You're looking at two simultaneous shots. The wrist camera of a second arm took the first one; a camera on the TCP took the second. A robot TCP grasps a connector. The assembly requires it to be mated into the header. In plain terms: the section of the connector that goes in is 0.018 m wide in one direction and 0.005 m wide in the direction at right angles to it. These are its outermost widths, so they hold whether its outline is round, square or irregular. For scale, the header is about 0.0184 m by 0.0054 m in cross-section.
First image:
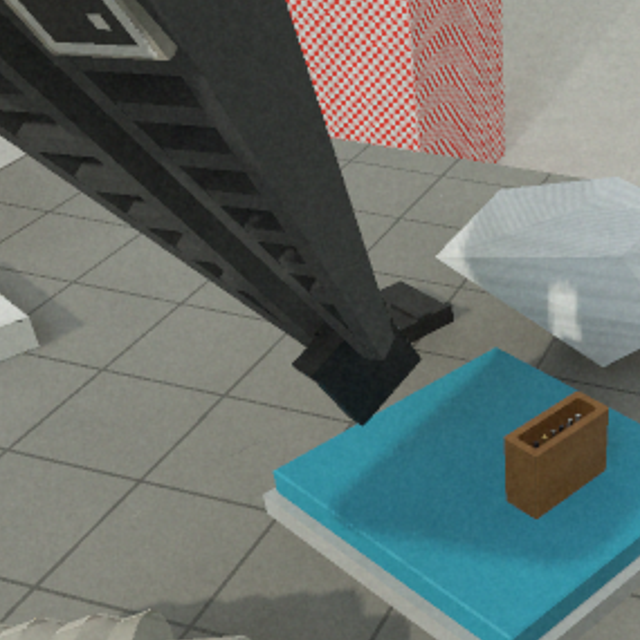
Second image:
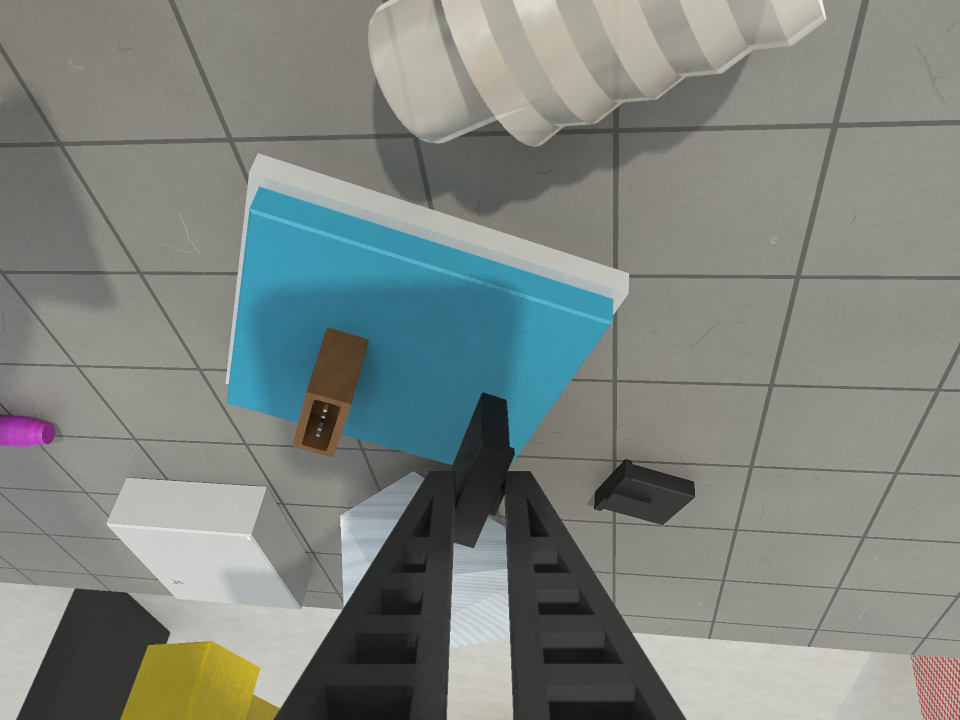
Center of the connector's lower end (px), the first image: (385, 387)
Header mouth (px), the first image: (557, 422)
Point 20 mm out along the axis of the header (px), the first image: (558, 337)
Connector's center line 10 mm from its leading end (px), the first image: (362, 360)
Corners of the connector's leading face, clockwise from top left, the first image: (406, 349), (423, 359), (363, 427), (347, 416)
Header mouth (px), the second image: (320, 426)
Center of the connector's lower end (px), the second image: (478, 435)
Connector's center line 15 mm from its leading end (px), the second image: (478, 480)
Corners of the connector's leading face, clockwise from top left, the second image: (482, 391), (507, 399), (474, 478), (449, 471)
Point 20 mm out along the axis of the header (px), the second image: (294, 515)
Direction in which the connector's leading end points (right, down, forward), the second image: [0.00, -0.42, 0.91]
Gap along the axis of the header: 4.8 mm
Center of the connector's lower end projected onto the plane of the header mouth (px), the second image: (481, 414)
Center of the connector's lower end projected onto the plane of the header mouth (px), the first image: (387, 407)
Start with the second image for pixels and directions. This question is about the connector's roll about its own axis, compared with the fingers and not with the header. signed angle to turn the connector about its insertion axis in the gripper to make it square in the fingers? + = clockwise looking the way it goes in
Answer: -19.8°
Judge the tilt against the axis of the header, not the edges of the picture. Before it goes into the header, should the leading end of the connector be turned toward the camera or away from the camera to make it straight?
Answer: toward
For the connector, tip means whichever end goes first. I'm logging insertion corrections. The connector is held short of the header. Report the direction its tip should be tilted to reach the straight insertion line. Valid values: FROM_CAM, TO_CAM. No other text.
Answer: TO_CAM
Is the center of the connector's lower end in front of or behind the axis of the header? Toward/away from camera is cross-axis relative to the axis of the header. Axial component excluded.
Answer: In front
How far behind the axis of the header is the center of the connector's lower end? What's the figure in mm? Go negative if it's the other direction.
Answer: -16.5
